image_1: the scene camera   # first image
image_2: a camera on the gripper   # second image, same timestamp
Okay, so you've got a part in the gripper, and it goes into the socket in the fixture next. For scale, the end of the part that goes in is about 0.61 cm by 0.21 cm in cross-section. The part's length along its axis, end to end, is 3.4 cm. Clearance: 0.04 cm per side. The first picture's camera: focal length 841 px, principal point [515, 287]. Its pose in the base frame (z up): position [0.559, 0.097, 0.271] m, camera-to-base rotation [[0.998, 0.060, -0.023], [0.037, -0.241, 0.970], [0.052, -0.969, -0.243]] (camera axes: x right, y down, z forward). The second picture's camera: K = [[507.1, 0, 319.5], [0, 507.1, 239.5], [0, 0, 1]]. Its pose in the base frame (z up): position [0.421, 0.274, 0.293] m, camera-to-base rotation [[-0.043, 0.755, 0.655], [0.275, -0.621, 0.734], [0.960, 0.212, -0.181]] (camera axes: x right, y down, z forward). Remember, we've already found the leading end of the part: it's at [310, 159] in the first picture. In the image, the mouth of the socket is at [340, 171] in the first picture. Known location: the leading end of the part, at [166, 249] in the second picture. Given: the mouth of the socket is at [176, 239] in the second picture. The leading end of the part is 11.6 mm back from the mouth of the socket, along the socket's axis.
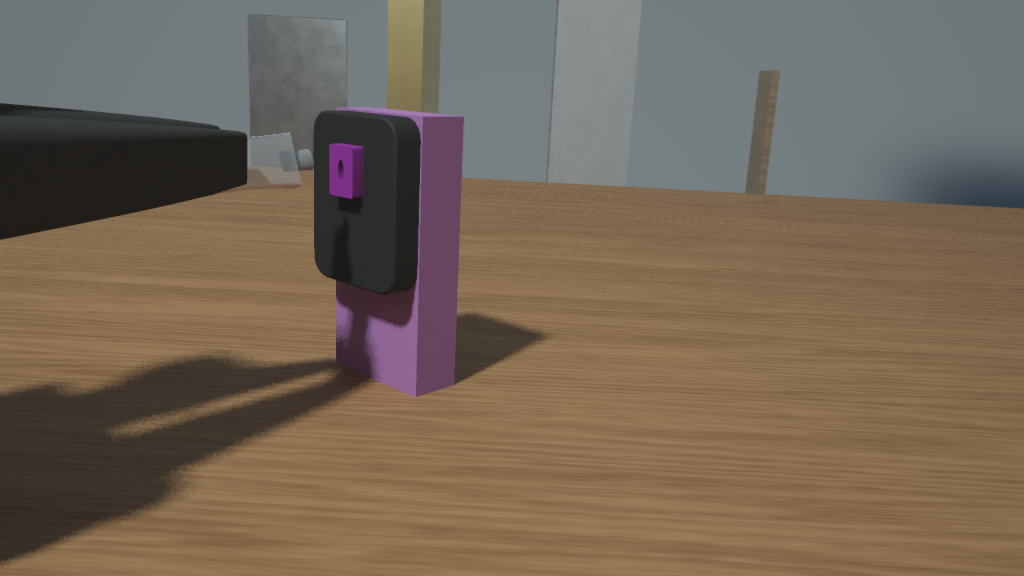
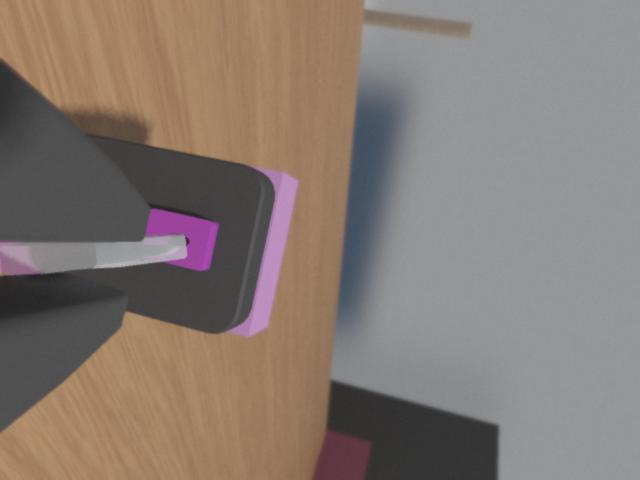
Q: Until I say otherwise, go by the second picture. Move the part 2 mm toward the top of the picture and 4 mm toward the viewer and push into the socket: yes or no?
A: No. That move goes the wrong way. Turn the part 20° clockwise, as seen from its rear end. Move the part 2 mm toward the top of the picture and 4 mm away from the viewer. Then guide it straight in.

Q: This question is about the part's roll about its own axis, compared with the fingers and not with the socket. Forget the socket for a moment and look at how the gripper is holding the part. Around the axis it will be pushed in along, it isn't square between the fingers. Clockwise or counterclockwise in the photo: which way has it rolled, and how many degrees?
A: counterclockwise, 22 degrees
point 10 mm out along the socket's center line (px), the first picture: [312, 172]
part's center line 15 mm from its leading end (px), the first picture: [265, 162]
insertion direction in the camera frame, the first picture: [0.67, -0.15, 0.73]
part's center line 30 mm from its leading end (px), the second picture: [66, 255]
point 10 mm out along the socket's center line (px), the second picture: [154, 238]
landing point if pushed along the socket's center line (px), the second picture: [190, 249]
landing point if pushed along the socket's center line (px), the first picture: [343, 158]

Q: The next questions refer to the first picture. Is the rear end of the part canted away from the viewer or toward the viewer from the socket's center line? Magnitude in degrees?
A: toward, 1°
